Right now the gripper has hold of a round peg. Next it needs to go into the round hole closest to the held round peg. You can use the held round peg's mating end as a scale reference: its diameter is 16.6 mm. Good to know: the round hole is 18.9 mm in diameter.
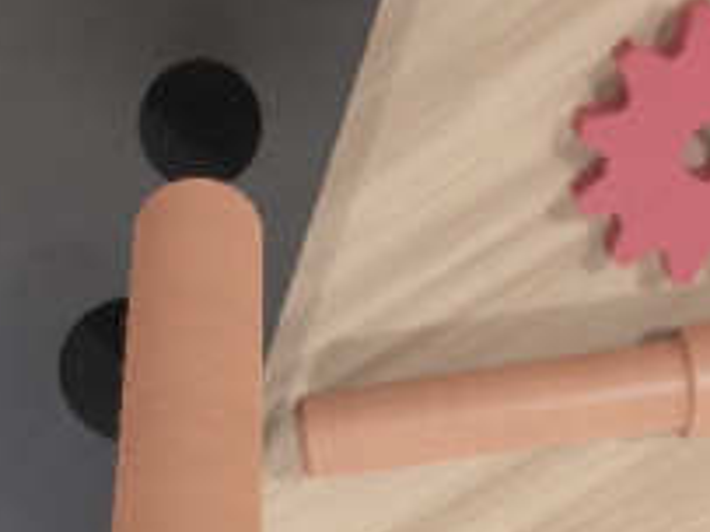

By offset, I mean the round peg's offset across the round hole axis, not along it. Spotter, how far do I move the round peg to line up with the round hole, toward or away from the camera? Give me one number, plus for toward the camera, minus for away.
+1.1 mm

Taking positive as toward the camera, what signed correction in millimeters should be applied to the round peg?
+1.1 mm

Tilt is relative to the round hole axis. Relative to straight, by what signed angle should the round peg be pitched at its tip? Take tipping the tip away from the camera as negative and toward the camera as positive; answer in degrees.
-17°

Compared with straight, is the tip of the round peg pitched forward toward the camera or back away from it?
The tip is pitched forward toward the camera.

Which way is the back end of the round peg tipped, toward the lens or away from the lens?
Away from the lens
